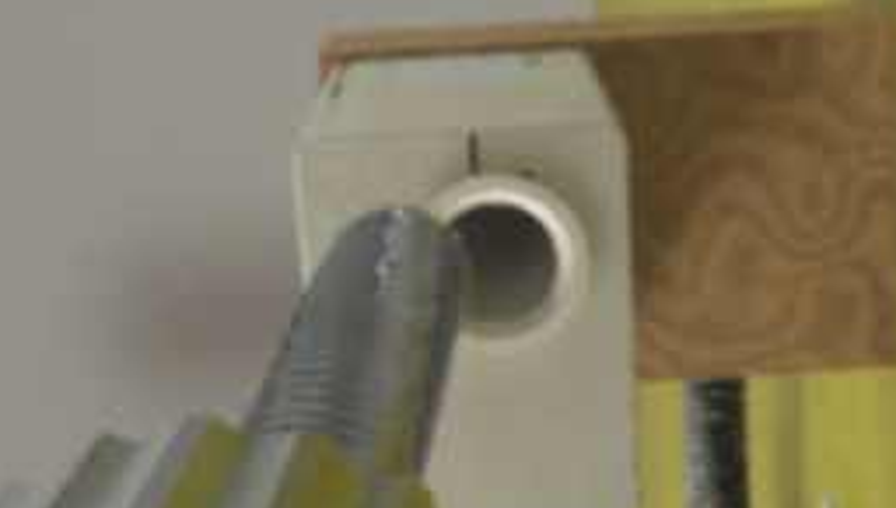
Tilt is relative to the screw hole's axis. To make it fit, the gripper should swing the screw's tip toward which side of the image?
Left
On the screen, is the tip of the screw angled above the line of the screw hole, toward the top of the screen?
Yes
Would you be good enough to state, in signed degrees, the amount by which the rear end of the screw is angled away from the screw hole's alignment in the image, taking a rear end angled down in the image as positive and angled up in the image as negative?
+3°
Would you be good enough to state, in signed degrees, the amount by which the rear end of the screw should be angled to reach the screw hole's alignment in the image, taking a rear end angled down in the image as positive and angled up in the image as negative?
-3°
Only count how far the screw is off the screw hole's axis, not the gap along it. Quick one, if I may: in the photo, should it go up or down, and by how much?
Down, 11.4 mm
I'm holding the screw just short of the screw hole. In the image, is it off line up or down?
up
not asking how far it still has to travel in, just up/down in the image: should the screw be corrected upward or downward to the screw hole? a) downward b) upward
a
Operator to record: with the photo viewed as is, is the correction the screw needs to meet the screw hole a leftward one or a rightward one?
Rightward
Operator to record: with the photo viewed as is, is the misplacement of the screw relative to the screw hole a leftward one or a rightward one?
Leftward
